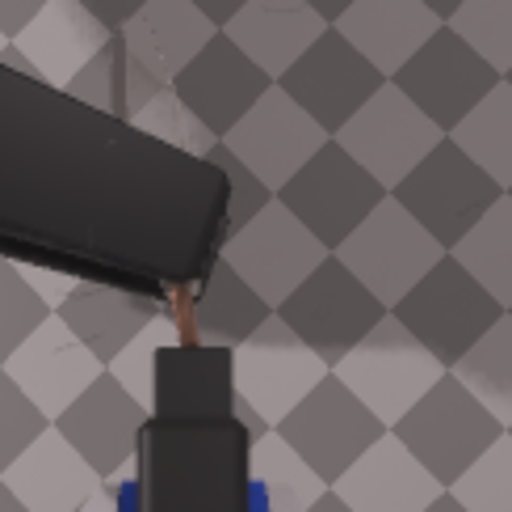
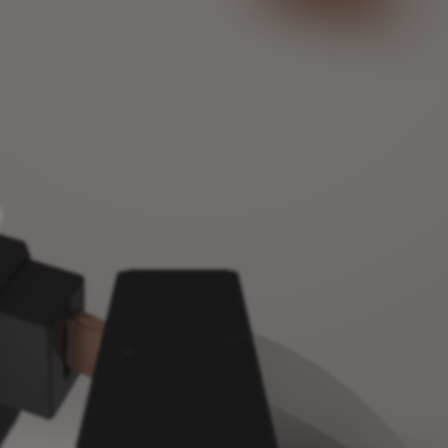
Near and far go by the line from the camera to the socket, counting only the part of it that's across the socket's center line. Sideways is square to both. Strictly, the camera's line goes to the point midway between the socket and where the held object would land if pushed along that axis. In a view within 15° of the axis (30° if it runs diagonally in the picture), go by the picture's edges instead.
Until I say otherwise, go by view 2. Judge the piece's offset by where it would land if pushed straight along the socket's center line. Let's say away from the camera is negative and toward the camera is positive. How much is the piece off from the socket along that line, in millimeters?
+1.4 mm

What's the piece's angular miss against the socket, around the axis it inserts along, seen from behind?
5 degrees clockwise

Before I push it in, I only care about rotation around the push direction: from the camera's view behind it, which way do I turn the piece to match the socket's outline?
Counterclockwise

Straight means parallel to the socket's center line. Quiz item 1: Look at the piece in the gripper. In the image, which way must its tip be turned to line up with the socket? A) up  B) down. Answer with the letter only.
B

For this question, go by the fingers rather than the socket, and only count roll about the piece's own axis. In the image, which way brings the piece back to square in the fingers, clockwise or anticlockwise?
anticlockwise

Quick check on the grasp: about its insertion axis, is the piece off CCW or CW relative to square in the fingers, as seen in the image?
CW

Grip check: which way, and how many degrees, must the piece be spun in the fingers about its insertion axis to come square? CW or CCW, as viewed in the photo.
CCW 4°

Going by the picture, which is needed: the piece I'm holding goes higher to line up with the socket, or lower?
lower

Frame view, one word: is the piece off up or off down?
up

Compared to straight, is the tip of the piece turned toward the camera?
No
